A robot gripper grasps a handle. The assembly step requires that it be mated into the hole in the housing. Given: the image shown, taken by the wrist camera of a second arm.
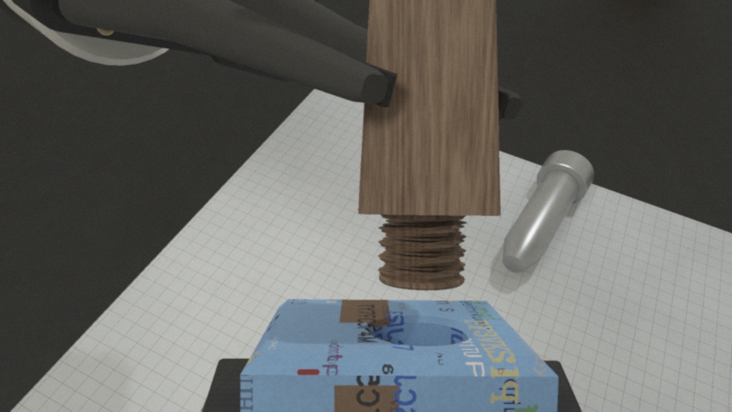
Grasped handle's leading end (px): (421, 281)
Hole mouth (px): (420, 329)
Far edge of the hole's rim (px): (420, 317)
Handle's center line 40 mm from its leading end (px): (425, 55)
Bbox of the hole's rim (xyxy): [373, 316, 467, 344]
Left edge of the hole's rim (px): (373, 327)
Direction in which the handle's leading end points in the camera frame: [-0.01, 1.00, 0.08]
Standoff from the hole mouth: 8.8 mm
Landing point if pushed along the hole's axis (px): (420, 329)
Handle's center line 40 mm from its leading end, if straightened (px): (425, 55)
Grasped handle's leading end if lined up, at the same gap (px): (421, 281)
